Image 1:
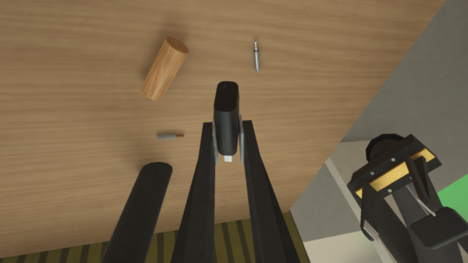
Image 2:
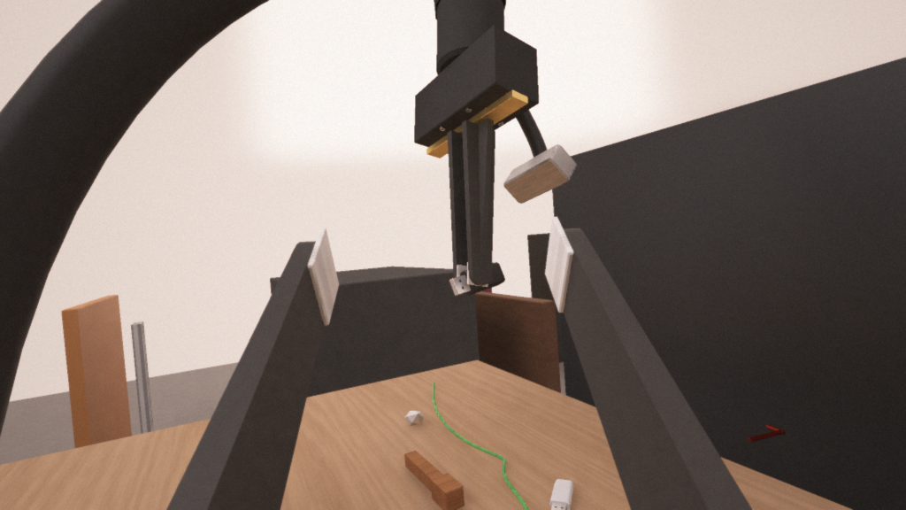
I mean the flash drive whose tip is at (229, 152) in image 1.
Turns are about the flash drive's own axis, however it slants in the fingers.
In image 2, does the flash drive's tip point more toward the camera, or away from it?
Toward
